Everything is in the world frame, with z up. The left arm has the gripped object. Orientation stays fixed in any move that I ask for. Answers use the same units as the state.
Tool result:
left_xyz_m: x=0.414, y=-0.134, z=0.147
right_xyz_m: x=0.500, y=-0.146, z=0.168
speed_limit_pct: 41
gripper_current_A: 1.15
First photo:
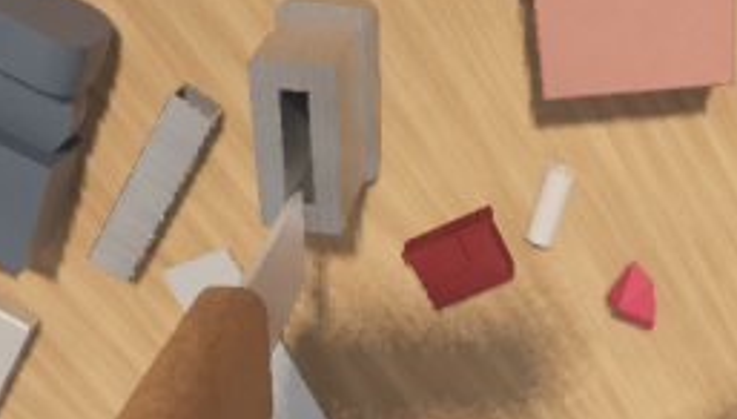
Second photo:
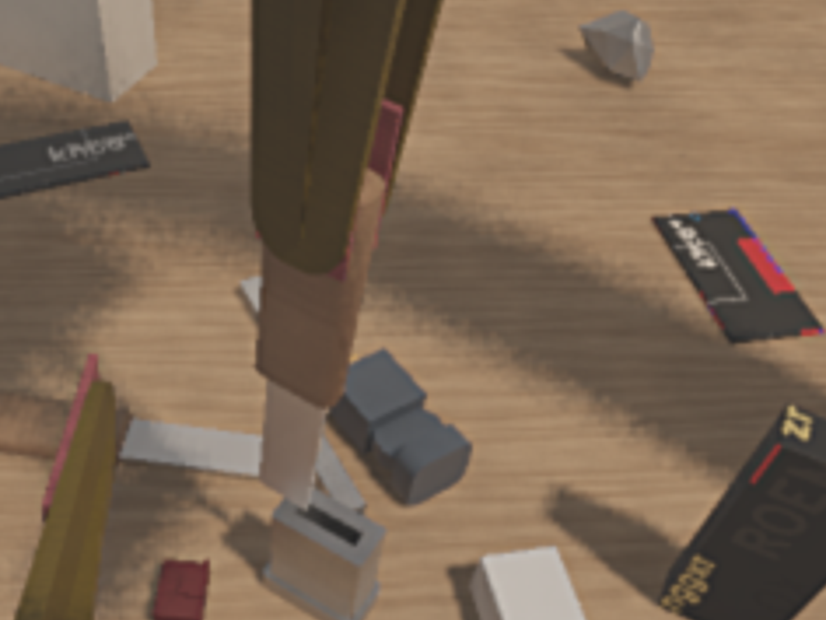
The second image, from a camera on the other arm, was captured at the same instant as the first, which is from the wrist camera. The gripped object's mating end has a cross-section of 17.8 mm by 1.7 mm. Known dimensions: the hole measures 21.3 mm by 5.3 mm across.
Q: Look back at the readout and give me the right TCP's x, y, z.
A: x=0.500, y=-0.146, z=0.168
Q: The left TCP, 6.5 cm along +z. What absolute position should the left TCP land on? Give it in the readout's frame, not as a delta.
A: x=0.414, y=-0.134, z=0.212
